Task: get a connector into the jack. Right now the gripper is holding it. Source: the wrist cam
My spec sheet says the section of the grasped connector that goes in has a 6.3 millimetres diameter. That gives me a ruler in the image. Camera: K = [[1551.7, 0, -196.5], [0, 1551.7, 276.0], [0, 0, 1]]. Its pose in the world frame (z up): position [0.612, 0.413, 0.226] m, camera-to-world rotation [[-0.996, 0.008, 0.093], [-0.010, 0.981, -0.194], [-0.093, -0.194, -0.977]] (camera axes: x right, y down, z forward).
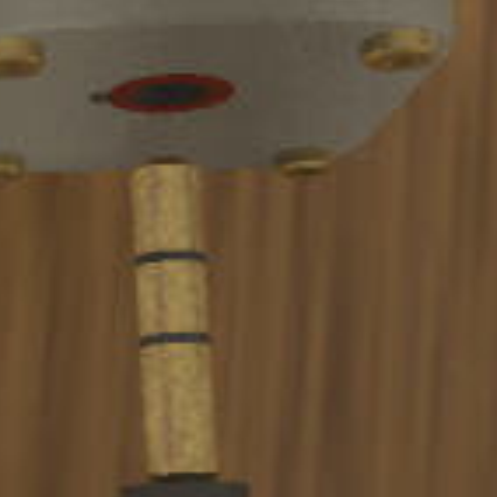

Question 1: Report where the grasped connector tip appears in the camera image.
[164, 162]
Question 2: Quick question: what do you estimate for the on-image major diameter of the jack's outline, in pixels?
78 px
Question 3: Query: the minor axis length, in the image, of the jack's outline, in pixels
23 px
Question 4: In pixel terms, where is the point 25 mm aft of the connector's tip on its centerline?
[180, 429]
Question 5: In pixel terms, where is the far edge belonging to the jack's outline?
[170, 105]
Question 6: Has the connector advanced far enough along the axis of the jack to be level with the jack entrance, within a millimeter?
No
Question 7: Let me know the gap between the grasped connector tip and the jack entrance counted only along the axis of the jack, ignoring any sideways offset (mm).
6.0 mm
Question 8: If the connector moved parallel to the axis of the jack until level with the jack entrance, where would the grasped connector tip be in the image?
[161, 101]
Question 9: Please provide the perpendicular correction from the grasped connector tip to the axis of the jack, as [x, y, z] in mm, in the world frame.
[-0.4, 0.0, 2.1]
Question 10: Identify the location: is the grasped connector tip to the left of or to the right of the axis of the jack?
Left
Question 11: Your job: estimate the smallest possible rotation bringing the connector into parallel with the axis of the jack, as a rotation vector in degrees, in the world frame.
[0, 0, -1]
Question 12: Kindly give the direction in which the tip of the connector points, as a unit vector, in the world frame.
[0.02, -1.00, 0.00]
